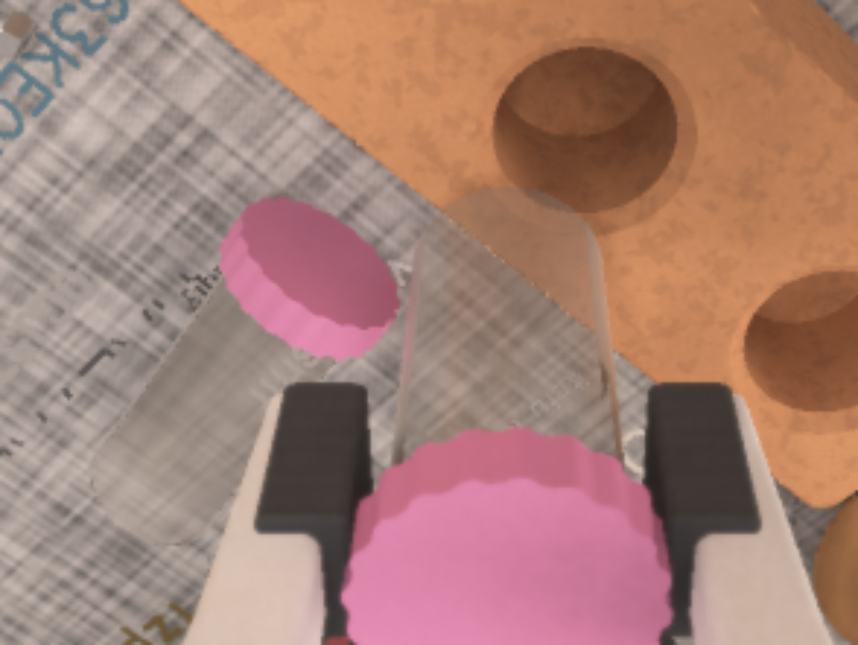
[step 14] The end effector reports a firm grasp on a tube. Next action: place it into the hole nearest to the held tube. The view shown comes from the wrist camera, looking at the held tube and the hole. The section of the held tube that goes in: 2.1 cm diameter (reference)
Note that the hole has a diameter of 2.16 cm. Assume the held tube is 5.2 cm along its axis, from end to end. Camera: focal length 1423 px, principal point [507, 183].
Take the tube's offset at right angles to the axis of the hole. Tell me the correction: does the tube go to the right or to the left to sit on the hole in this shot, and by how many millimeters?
To the right, 9.5 millimeters
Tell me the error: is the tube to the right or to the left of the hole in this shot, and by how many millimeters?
To the left, 9.5 millimeters
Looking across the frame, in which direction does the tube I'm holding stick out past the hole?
To the left.
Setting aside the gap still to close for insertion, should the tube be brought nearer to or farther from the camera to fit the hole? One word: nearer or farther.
nearer
